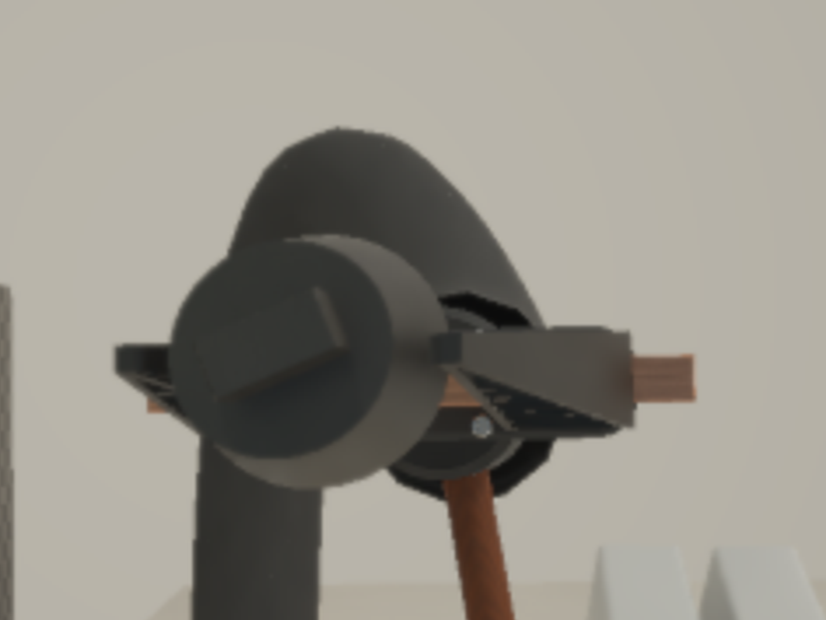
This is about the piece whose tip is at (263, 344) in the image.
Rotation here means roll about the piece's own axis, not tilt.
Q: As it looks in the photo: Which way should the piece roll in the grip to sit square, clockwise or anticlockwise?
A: Clockwise
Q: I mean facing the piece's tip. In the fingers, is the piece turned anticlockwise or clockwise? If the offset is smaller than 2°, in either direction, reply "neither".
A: Anticlockwise
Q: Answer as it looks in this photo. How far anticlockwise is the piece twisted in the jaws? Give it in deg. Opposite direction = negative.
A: 21
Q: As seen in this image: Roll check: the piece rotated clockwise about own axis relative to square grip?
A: No
